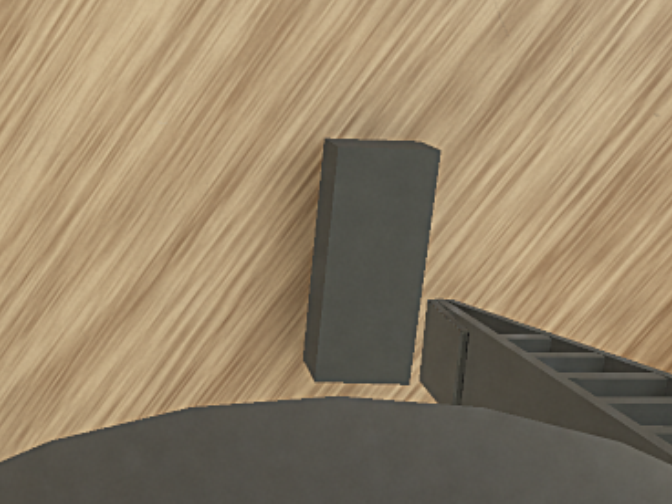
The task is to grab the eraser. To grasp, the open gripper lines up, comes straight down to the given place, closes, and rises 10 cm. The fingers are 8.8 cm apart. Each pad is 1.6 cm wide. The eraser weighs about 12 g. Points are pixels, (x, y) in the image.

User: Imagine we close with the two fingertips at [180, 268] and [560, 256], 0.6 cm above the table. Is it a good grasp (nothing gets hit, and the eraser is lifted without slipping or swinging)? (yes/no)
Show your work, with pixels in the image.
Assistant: Way in: clear.
The fingers overlap it by 0.6 cm from their tips.
Width at the pads: 2.2 cm
Once gripped, the pads press on it head-on.
Weight: about 12 g
Center of mass: [367, 262], 0.0 cm horizontally from the middle of where it's gripped
The pads can hold that.
Answer: yes
